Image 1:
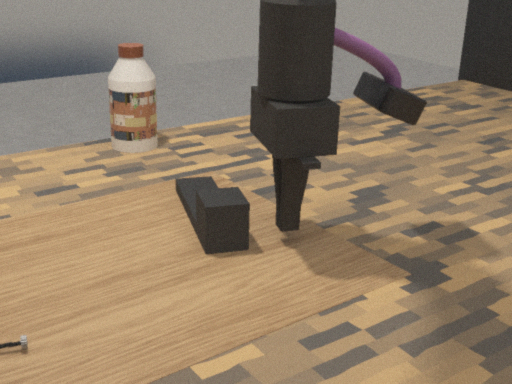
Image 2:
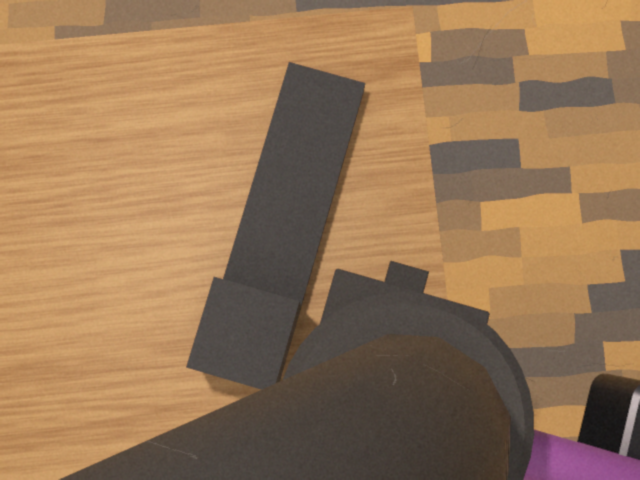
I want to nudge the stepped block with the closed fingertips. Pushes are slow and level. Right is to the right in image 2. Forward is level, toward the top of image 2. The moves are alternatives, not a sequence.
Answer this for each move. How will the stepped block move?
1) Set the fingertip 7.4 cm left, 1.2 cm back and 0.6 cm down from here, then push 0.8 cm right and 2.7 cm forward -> It slides along with almost no turn.
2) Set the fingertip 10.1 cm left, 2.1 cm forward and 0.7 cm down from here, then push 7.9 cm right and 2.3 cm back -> It slides, and turns counterclockwise by about 45° (seen from above).
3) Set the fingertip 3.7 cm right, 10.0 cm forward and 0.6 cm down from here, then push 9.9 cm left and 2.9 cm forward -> It slides, and turns counterclockwise by about 40° (seen from above).
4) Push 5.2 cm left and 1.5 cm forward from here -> It slides, and turns clockwise by about 15° (seen from above).
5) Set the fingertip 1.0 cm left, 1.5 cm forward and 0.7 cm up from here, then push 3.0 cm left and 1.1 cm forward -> It slides, and turns clockwise by about 10° (seen from above).
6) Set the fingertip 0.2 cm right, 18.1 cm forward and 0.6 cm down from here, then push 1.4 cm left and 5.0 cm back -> It slides along with almost no turn.
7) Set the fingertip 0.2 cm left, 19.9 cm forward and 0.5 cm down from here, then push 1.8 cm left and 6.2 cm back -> It slides along with almost no turn.
